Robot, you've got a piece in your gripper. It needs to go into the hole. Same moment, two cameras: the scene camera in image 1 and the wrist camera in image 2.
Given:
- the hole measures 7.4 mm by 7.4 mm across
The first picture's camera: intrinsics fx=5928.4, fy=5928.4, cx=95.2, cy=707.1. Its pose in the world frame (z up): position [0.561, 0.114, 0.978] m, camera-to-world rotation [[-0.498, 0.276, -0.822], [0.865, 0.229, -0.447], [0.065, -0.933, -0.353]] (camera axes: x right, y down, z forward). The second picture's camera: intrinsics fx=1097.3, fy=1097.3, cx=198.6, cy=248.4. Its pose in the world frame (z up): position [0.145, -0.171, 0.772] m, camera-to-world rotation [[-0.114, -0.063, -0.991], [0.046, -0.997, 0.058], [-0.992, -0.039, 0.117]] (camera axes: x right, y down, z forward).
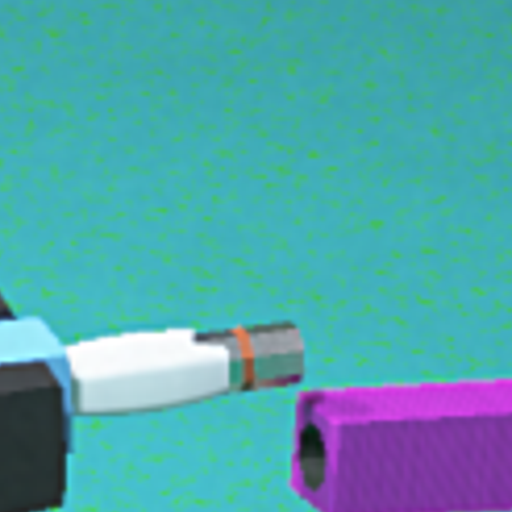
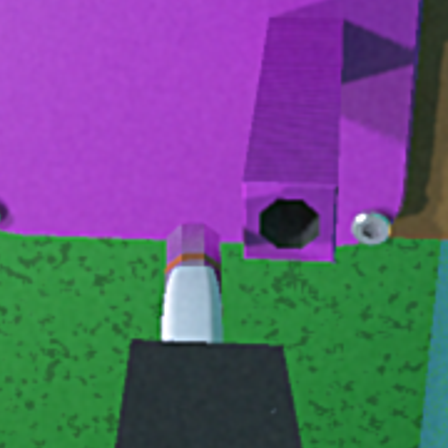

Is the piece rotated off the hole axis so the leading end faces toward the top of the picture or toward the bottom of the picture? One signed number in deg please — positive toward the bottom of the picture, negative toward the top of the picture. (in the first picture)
-4

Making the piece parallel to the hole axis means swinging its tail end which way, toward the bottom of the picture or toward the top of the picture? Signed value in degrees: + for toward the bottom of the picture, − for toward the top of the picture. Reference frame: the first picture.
-4
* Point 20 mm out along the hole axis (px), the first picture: [141, 467]

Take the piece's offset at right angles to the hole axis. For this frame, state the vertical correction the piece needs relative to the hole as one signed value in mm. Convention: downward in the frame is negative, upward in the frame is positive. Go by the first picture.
-11.4 mm
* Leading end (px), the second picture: [194, 242]
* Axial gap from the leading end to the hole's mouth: 2.1 mm
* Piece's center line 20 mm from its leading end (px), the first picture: [118, 376]
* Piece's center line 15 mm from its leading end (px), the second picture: [193, 329]

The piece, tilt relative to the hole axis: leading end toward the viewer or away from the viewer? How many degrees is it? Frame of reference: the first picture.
Toward, 7°

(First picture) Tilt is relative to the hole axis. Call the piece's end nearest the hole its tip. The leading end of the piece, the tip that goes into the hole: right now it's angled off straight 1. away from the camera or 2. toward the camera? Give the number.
2

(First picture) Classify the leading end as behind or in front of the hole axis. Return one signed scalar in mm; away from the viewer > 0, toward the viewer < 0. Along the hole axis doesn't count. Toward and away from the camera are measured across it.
-2.1

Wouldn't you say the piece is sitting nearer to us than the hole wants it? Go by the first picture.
Yes
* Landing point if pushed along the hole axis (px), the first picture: [314, 351]
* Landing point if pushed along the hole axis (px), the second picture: [196, 232]
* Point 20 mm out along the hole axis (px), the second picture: [279, 329]
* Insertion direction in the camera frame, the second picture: [0.12, -0.58, 0.81]
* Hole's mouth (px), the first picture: [312, 456]
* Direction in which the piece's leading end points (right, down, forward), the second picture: [0.00, -0.65, 0.76]
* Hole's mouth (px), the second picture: [289, 224]
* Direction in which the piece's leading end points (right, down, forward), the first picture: [0.96, -0.14, 0.24]
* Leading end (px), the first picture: [296, 352]

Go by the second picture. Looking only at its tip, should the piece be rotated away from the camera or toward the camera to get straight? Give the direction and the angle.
Away from the camera, 4°

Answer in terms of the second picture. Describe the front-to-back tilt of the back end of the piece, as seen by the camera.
Leaning away from the camera

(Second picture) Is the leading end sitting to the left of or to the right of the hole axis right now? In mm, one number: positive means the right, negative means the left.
-11.1

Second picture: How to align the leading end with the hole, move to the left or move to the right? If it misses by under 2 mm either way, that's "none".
Right
